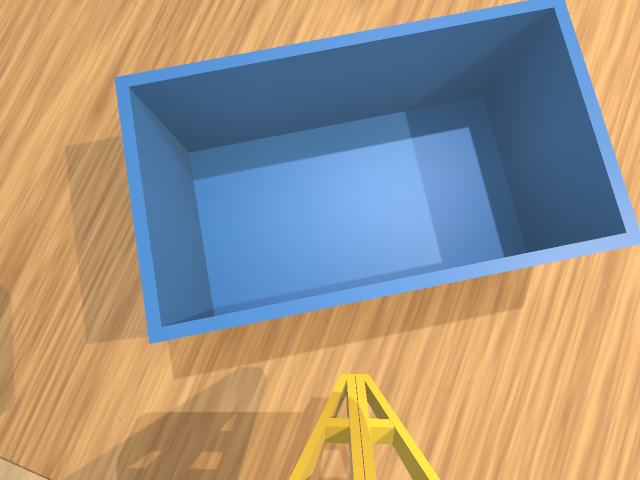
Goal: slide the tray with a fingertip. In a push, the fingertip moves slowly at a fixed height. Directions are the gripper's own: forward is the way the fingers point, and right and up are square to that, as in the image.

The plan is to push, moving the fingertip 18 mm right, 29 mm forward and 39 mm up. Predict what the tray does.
It slides, and turns counterclockwise by about 10° (seen from above).

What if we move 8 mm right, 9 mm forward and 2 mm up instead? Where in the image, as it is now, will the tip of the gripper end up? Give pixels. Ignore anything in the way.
[378, 354]

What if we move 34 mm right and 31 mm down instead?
[452, 448]
